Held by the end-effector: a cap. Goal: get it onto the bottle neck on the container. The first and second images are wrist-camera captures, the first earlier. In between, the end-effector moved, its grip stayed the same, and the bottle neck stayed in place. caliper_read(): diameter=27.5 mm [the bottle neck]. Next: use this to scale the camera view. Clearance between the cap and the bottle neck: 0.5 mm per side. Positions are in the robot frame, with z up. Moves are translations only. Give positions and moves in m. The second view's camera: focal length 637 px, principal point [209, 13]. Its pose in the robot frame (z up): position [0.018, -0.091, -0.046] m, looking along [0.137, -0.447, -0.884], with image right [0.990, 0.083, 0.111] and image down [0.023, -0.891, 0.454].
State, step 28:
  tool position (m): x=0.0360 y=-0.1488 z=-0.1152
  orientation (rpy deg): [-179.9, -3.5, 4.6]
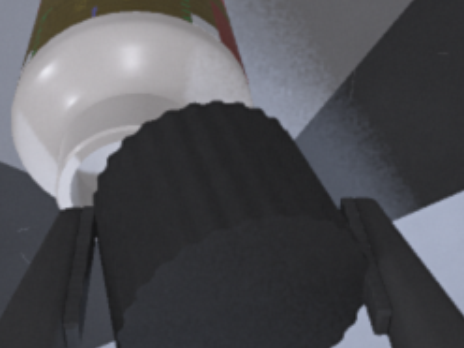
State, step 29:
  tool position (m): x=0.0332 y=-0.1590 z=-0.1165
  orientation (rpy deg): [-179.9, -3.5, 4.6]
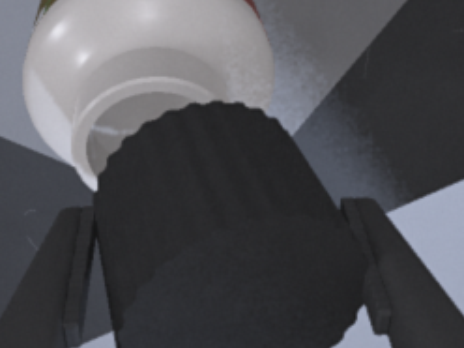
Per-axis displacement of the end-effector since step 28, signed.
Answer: x=-0.0028 y=-0.0102 z=-0.0013
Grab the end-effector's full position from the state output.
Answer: x=0.0332 y=-0.1590 z=-0.1165
